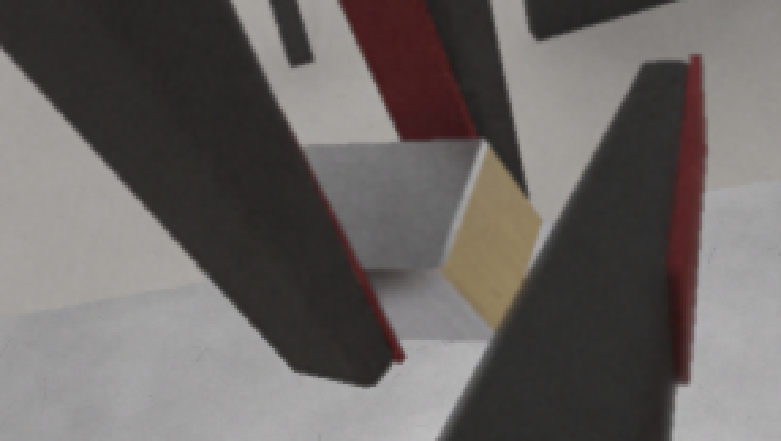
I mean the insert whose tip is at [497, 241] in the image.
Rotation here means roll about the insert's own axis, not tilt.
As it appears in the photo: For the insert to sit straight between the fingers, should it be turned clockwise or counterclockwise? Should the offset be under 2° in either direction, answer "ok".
clockwise
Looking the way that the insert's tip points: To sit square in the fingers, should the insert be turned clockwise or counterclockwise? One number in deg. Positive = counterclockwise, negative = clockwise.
18
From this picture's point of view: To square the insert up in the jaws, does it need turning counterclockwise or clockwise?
clockwise
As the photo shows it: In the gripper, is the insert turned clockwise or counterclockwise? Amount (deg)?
counterclockwise, 18°
